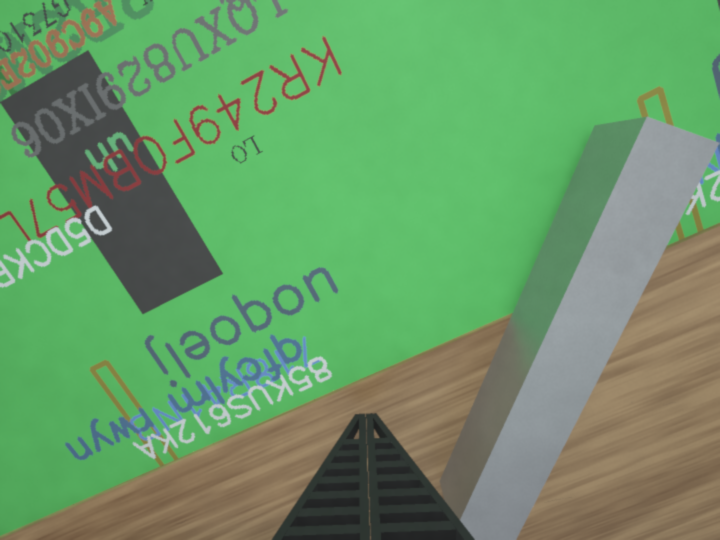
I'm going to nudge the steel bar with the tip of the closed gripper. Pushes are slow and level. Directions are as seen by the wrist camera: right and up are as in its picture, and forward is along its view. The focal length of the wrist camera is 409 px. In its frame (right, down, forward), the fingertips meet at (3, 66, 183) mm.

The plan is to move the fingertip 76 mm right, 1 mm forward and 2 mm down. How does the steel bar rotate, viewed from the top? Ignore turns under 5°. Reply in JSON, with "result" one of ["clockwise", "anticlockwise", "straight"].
{"result": "anticlockwise"}

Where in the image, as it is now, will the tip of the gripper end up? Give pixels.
(534, 420)

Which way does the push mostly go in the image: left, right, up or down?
right

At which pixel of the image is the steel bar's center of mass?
(551, 346)
